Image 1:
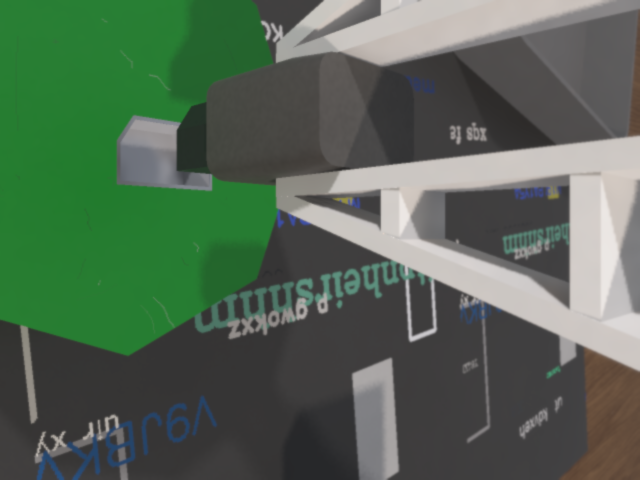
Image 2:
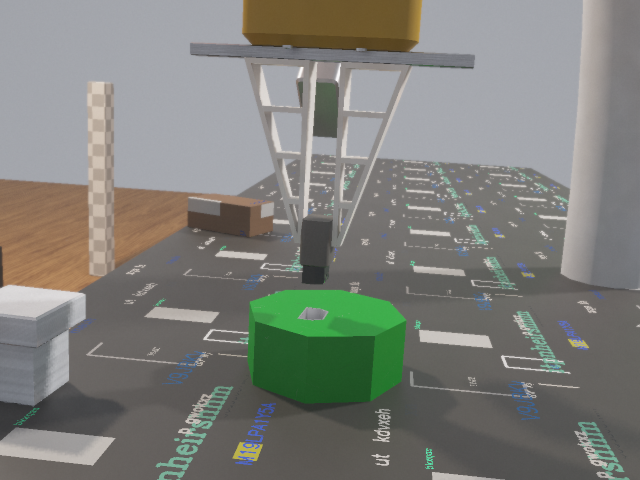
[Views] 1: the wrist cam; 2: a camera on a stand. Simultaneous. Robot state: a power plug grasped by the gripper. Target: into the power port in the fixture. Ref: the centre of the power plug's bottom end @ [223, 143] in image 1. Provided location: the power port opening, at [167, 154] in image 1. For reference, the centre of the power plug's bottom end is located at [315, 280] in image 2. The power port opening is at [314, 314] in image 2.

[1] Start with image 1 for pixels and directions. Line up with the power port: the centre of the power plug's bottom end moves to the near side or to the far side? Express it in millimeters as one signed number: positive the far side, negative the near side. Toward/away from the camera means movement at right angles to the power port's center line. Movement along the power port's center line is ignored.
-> 0.3
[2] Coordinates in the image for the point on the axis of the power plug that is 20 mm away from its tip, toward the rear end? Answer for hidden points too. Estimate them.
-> [307, 128]
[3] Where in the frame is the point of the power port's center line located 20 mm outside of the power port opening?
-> [233, 142]
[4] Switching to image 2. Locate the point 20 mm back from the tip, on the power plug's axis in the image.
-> [318, 240]
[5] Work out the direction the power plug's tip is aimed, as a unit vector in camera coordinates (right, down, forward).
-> [-0.06, 0.98, 0.20]
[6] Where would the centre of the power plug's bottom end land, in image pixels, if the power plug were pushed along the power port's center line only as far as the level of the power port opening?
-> [314, 313]
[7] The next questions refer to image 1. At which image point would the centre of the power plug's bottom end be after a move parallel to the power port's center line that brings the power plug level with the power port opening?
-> [165, 154]
